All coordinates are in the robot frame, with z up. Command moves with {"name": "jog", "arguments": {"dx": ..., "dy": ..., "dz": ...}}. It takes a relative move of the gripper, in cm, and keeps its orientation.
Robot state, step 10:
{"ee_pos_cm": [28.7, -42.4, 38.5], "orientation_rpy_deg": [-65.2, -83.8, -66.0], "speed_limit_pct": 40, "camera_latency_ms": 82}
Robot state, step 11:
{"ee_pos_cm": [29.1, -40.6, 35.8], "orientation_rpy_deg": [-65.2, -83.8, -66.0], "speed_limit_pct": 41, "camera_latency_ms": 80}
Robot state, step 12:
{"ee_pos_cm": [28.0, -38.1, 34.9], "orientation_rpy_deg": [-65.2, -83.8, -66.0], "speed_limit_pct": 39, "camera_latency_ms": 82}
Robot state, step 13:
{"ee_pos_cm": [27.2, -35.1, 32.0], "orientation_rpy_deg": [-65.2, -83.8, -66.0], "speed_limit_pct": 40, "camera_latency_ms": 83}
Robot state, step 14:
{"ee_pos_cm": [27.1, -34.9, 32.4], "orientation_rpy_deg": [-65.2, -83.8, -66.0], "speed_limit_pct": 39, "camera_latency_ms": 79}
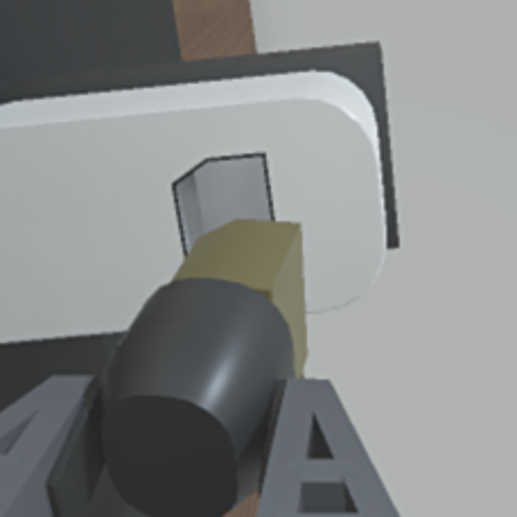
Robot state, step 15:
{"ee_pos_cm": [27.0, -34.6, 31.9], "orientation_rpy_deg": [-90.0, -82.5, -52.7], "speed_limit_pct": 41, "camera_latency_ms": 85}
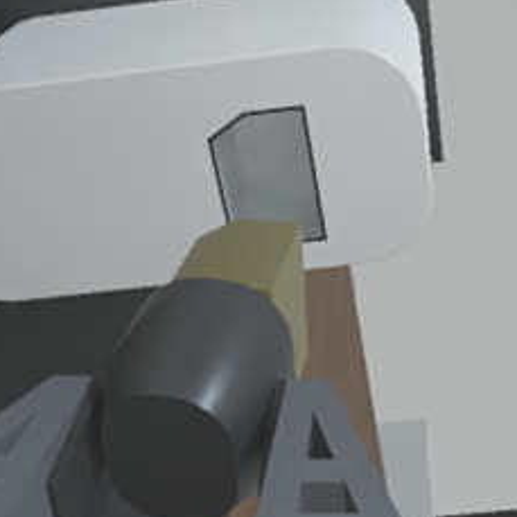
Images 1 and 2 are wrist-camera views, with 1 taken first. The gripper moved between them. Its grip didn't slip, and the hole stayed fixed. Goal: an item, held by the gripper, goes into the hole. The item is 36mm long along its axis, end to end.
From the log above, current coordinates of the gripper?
[27.0, -34.6, 31.9]
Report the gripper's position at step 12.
[28.0, -38.1, 34.9]
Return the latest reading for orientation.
[-90.0, -82.5, -52.7]
